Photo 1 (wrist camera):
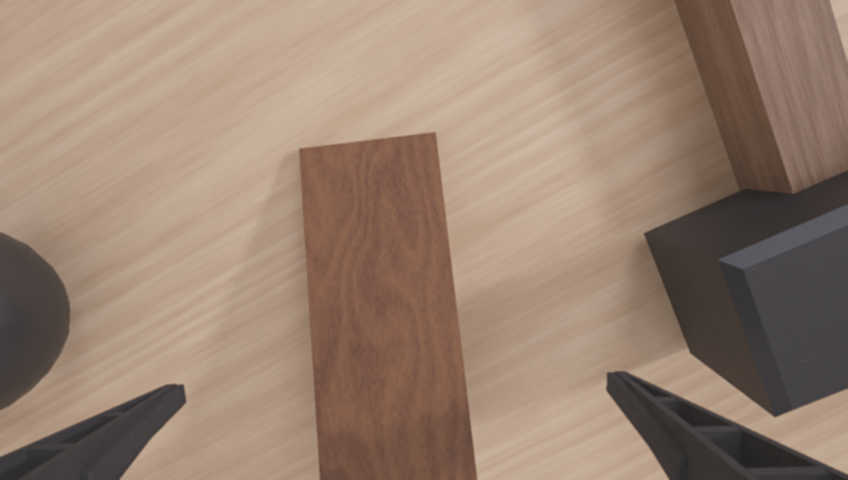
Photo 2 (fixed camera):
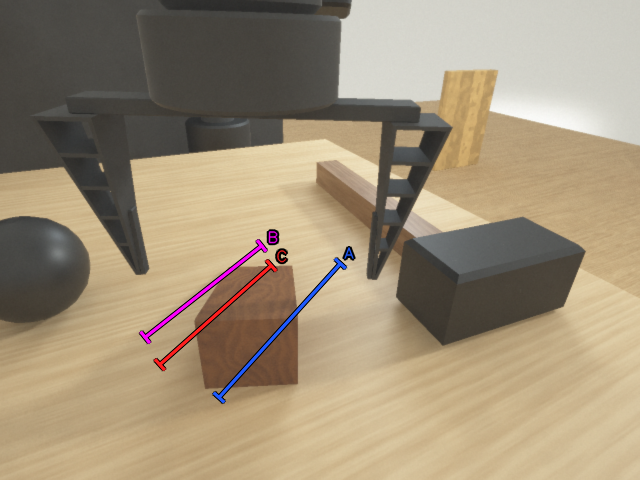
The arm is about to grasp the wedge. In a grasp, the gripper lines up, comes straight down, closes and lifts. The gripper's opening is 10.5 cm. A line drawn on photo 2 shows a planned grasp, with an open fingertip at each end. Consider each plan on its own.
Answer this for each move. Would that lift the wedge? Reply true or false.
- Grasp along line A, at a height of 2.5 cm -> false
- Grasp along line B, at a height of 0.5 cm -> false
